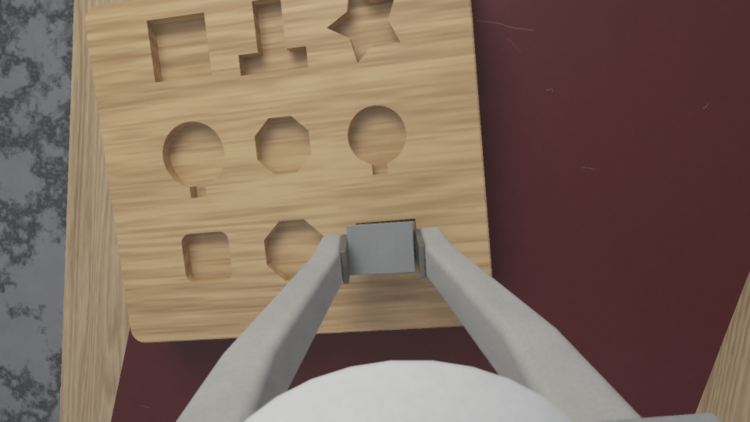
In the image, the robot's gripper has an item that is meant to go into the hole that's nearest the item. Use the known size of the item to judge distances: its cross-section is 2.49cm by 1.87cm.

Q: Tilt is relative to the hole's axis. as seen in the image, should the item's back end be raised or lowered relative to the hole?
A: it should be lowered.
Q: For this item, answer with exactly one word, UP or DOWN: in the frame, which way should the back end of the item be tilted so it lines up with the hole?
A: DOWN
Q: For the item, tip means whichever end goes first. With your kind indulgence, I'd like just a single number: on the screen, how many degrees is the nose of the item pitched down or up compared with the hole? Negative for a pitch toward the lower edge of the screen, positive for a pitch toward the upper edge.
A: -6°
